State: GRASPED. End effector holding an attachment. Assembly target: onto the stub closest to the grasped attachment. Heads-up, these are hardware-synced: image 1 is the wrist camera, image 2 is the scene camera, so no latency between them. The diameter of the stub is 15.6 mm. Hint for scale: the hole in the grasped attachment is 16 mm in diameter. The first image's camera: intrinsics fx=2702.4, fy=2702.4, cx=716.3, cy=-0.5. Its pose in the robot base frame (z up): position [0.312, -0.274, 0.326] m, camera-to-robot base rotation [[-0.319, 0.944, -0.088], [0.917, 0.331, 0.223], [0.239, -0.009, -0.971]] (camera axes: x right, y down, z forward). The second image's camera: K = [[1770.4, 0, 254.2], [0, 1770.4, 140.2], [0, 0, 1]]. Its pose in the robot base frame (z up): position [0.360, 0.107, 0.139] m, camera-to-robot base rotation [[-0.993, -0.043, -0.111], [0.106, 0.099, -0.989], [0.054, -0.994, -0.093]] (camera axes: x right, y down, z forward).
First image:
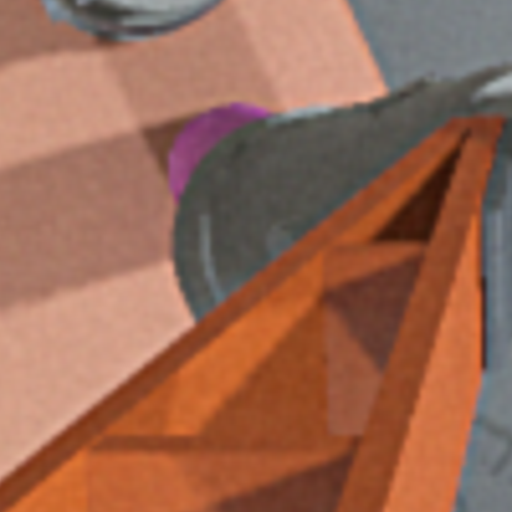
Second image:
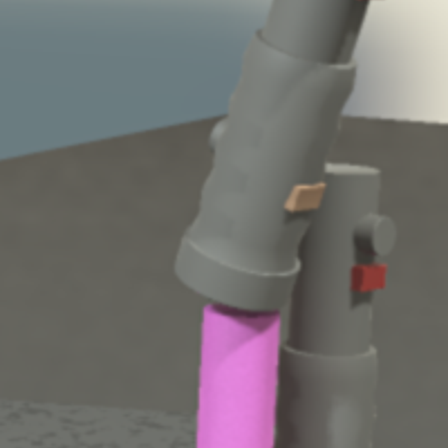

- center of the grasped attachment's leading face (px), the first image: (297, 244)
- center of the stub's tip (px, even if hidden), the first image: (281, 205)
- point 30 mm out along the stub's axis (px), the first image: (311, 229)
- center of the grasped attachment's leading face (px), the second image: (231, 283)
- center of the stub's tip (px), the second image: (242, 310)
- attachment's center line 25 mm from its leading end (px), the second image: (266, 171)
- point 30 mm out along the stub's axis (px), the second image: (249, 164)
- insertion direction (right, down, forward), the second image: [-0.05, 0.99, 0.09]
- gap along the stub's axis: 5.7 mm
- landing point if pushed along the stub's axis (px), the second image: (229, 311)
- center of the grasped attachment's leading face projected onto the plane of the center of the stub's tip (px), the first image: (292, 239)
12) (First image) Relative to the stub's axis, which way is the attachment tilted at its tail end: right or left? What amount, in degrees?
17° right
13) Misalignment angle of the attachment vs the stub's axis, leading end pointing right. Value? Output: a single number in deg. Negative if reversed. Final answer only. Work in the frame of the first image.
-17
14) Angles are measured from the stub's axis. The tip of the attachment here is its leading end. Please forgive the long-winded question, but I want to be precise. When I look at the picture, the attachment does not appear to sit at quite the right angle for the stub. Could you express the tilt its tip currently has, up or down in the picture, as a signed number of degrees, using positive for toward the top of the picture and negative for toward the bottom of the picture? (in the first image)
-7°
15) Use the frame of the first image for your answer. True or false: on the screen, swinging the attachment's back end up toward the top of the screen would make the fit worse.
True
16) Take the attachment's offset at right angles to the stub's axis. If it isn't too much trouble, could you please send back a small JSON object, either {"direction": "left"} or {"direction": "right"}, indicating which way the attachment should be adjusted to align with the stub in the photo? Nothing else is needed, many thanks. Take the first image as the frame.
{"direction": "left"}
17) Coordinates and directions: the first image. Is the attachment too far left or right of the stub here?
right
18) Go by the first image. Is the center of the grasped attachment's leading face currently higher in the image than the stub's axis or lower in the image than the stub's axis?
lower
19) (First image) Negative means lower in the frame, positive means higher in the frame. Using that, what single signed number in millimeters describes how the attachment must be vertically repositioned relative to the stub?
+3.2 mm
